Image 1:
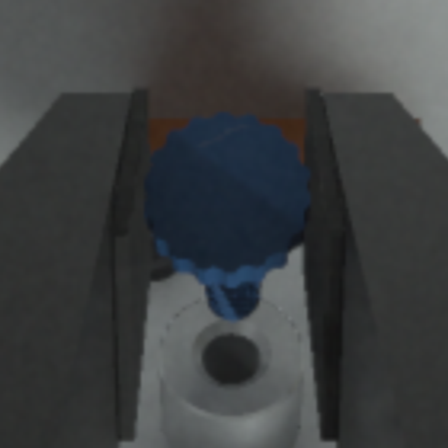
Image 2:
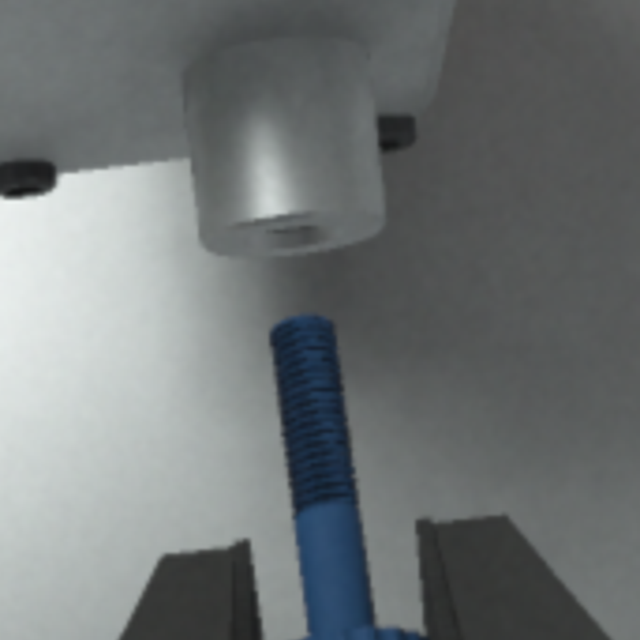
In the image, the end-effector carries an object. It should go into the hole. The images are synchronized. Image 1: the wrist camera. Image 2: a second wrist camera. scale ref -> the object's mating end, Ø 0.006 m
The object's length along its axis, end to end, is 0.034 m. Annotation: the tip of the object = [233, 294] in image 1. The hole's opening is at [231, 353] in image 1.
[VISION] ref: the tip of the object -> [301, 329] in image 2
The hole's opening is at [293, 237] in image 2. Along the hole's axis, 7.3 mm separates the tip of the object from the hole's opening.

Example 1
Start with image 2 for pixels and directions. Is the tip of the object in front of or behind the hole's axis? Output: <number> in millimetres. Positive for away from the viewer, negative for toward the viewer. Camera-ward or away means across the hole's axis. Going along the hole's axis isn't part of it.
2.7

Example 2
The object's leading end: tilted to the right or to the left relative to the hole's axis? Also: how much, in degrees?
Left, 1.2 degrees

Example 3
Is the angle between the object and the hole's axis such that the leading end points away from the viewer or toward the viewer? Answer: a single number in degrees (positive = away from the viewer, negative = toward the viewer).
19.3

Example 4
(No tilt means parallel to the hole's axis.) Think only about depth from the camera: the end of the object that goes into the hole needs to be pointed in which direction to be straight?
Toward the camera

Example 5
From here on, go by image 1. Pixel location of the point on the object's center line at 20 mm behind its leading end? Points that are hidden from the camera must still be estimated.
[229, 240]

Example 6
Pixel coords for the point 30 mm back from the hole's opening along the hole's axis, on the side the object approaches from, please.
[232, 181]

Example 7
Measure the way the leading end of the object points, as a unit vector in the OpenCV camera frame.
[0.02, 0.38, 0.92]

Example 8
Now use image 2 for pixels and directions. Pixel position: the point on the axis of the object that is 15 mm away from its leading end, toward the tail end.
[323, 490]

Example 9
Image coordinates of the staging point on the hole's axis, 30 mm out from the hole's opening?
[333, 590]

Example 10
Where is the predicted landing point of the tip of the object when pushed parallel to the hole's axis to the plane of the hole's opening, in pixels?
[292, 244]

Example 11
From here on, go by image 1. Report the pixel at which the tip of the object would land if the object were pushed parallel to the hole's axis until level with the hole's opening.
[233, 332]

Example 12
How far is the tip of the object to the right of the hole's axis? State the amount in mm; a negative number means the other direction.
0.2

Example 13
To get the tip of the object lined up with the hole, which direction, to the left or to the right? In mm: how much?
Left, 0.2 mm
